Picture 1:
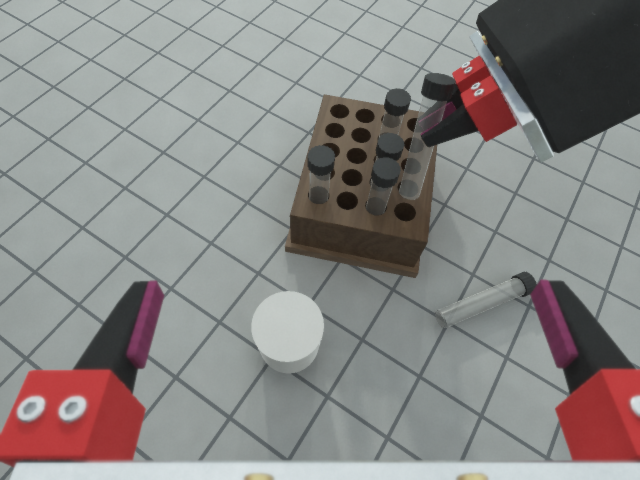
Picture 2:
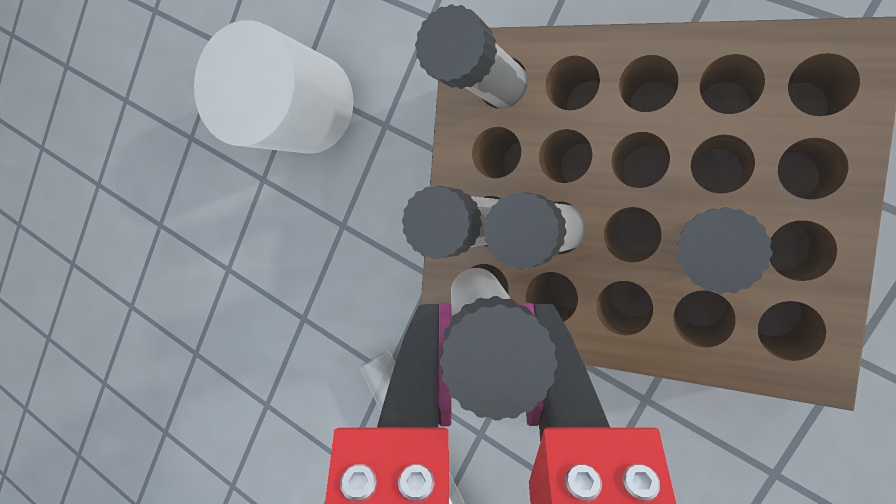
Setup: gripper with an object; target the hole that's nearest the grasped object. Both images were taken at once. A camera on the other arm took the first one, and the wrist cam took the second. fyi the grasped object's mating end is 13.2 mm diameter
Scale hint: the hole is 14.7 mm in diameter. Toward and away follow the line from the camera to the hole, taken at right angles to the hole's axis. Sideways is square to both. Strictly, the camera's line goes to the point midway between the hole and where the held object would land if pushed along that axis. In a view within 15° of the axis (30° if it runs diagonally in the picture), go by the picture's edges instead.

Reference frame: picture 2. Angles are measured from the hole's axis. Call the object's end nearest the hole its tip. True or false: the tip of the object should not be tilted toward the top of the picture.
True
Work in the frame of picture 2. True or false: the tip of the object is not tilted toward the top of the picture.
False
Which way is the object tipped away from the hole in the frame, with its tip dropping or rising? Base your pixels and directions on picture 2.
rising
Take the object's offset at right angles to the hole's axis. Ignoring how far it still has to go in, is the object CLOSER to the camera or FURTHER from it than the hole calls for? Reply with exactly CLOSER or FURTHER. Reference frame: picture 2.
CLOSER
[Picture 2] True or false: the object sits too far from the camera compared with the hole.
False
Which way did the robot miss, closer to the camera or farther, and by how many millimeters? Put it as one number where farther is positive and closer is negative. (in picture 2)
-3.0 mm
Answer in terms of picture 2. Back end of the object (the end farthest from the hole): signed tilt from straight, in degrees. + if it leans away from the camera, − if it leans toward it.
-20°
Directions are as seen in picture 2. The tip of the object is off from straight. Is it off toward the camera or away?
away
